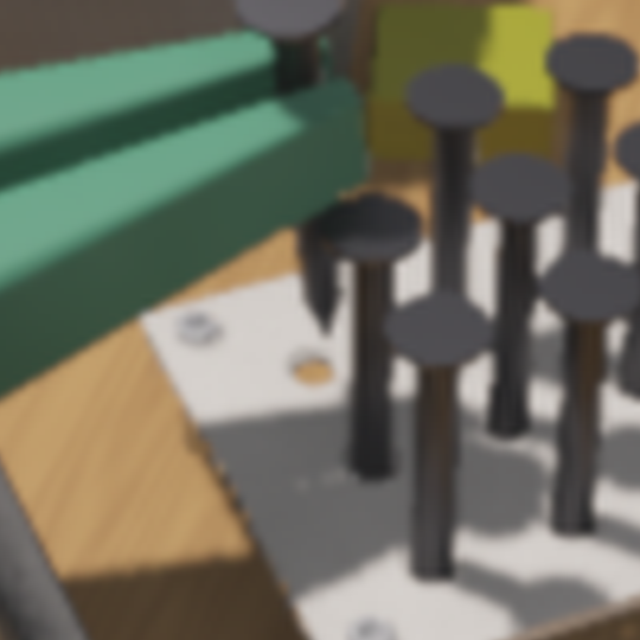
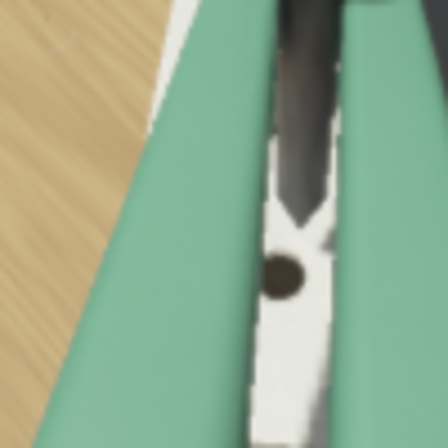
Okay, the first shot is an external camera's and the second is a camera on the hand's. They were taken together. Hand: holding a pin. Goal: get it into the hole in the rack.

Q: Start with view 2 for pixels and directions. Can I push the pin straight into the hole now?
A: Not yet. Swing the pin's rear end 4° left and 7° away from the camera, pivoting on its tip. Move the pin 0.0025 m left. Then guide it straight in.
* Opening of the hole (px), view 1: [315, 365]
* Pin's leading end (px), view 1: [327, 338]
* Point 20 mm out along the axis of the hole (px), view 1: [313, 244]
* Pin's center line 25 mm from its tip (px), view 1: [311, 199]
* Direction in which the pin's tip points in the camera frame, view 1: [0.01, 0.62, 0.78]
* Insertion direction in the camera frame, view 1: [-0.05, 0.71, 0.70]
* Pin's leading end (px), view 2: [299, 226]
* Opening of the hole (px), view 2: [279, 268]
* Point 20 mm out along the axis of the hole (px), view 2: [267, 149]
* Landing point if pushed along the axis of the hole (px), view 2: [303, 263]
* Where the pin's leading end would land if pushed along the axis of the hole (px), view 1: [327, 375]
